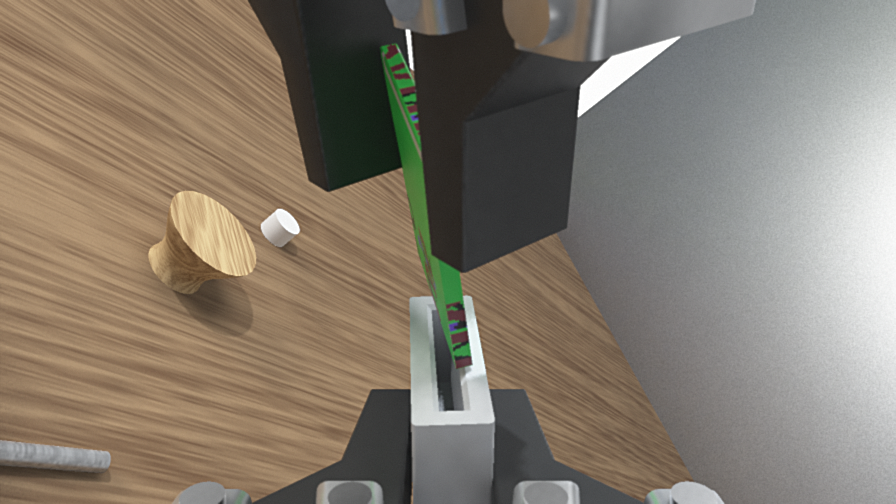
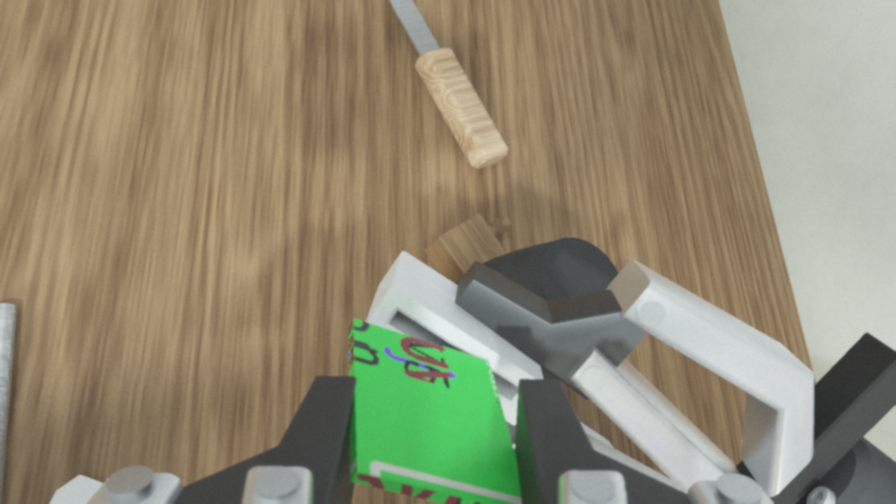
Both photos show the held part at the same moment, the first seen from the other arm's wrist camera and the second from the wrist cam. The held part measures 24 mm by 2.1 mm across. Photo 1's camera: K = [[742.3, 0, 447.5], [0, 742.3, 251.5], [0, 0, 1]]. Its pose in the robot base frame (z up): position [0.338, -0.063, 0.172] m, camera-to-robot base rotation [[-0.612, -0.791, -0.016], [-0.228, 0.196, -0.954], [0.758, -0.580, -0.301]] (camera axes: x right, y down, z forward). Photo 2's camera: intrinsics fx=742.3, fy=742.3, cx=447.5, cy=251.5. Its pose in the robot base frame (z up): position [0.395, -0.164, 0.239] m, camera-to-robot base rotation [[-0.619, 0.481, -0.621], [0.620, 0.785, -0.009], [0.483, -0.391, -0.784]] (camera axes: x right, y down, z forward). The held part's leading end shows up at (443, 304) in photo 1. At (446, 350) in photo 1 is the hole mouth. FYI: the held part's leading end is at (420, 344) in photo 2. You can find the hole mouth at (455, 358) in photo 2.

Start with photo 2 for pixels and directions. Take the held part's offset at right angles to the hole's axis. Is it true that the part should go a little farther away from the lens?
Yes
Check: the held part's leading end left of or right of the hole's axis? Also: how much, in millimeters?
Left, 6 mm
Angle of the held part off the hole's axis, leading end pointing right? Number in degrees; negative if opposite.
-9
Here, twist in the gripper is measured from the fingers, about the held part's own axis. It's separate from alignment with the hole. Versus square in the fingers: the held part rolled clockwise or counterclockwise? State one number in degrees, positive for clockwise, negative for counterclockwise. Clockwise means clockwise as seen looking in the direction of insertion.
+25
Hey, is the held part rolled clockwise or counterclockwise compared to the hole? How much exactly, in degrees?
Counterclockwise, 9°
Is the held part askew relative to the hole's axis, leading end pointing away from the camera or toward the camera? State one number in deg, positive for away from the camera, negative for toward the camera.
-14
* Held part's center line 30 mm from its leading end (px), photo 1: (409, 103)
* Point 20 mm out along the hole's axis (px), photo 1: (446, 202)
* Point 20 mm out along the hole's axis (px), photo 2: (453, 413)
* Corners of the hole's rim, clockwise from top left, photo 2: (397, 311), (521, 390), (511, 403), (387, 325)
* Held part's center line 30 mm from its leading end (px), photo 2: (442, 486)
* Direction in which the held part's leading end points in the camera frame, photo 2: [-0.12, -0.49, 0.86]
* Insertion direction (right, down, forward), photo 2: [0.02, -0.25, 0.97]
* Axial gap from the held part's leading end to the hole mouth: 3 mm
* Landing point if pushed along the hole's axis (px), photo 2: (421, 337)
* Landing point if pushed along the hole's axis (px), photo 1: (443, 325)
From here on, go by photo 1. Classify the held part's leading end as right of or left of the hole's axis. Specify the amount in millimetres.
0 mm
